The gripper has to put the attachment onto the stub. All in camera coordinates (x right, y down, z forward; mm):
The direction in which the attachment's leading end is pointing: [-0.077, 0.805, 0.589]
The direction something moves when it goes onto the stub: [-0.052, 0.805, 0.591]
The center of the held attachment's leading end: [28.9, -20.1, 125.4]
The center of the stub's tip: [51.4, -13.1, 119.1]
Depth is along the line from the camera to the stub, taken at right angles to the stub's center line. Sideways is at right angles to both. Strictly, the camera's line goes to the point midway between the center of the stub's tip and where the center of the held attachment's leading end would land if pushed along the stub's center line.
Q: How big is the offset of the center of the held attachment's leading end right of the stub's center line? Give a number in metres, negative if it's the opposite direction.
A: -0.0244

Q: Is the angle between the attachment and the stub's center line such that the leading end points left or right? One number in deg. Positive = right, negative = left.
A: -1.3

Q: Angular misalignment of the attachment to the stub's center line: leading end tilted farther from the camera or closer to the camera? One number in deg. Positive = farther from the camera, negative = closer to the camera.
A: -0.6
